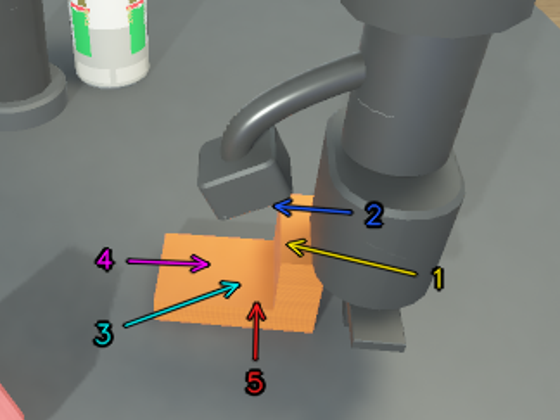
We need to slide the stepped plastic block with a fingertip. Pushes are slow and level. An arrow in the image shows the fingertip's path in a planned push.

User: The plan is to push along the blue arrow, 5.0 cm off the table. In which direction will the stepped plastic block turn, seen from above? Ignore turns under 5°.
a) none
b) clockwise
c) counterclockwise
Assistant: c

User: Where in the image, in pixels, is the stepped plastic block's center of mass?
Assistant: [257, 270]

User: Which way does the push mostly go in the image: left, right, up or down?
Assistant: left
